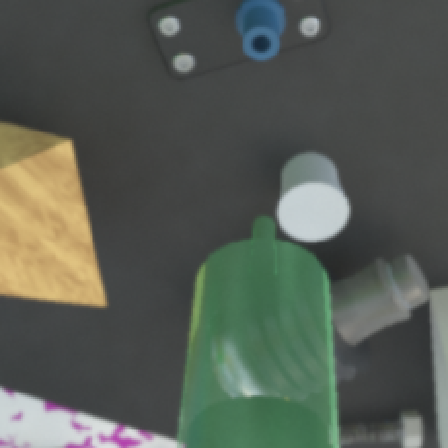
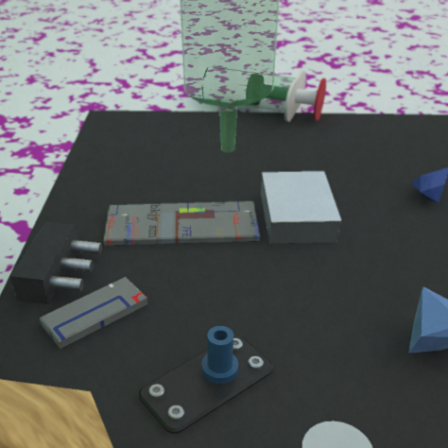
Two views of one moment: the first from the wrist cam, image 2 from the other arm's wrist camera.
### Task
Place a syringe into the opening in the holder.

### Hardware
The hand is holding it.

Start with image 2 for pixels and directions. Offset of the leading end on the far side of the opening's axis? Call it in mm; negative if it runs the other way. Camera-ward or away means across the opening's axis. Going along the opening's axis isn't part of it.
-2.3
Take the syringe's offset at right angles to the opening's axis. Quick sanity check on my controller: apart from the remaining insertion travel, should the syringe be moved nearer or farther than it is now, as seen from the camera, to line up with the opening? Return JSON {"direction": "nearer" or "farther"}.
{"direction": "farther"}
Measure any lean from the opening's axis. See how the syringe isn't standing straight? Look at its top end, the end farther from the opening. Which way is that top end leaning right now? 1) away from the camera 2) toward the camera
2
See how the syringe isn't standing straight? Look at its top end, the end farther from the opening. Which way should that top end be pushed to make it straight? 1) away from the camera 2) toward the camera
1
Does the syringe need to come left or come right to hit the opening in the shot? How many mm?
Left, 1.0 mm
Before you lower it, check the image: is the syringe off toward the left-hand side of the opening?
No
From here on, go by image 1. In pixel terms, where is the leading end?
(264, 224)
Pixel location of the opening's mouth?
(261, 43)
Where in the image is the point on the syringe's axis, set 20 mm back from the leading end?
(261, 307)
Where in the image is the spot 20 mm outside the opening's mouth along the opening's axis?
(261, 81)
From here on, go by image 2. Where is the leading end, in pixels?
(228, 149)
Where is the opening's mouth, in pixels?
(220, 335)
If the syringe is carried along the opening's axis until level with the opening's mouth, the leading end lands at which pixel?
(223, 340)
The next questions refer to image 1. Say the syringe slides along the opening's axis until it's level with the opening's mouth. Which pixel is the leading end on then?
(261, 53)
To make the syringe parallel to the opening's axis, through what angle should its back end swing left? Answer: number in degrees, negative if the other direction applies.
-2
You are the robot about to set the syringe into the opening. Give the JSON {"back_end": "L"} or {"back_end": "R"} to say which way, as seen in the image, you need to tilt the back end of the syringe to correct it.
{"back_end": "R"}
